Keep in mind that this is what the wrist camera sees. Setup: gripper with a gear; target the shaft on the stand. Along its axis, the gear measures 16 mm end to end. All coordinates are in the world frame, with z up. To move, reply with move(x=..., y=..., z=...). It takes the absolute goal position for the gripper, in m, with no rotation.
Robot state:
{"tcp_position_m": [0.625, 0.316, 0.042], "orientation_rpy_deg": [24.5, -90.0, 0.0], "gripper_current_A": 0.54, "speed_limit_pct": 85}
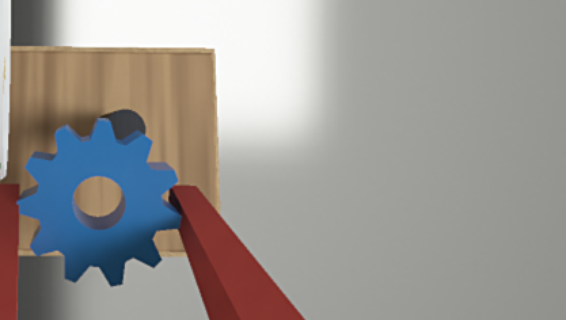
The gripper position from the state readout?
[0.625, 0.316, 0.042]
